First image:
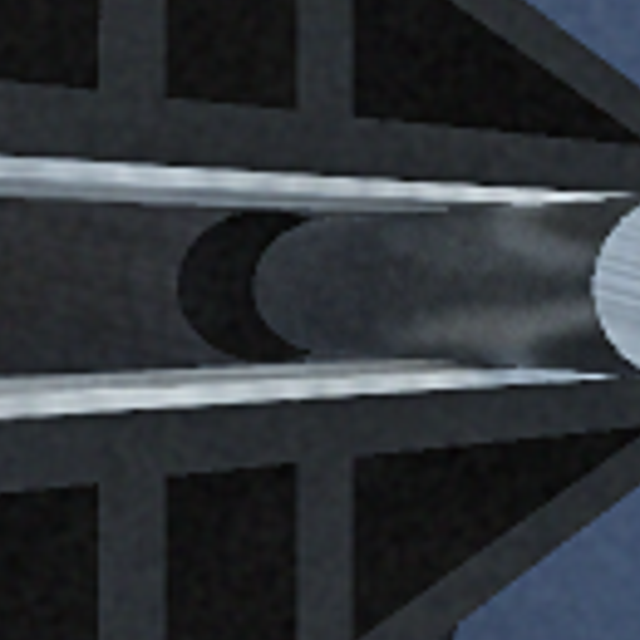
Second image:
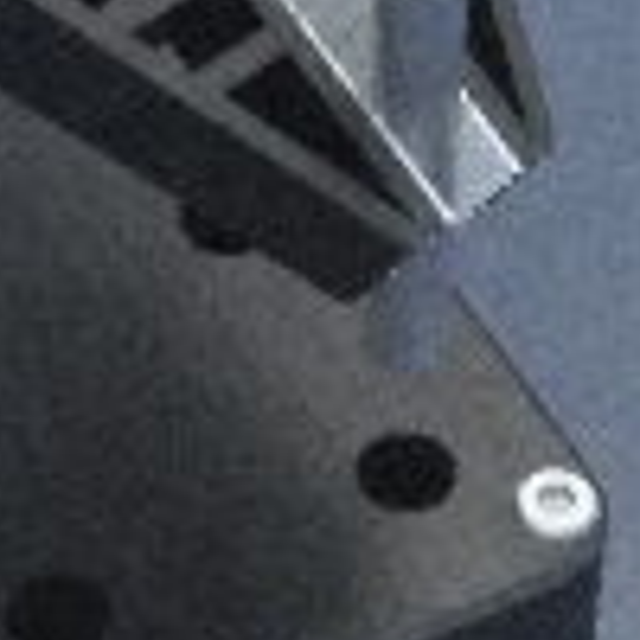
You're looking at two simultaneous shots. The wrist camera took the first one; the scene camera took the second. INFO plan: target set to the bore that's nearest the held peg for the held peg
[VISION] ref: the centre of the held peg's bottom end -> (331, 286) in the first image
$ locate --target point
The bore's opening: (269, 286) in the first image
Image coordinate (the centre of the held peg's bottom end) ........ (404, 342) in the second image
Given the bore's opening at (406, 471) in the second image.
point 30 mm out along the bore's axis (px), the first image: (456, 285)
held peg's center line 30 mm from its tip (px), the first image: (564, 286)
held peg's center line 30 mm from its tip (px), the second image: (417, 66)
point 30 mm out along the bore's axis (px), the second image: (420, 217)
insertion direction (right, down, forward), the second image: [-0.11, 0.61, 0.79]
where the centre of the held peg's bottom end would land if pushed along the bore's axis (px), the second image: (398, 465)
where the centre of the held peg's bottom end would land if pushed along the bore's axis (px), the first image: (249, 286)
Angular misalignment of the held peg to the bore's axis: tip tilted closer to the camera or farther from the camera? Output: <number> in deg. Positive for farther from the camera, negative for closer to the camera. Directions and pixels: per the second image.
0
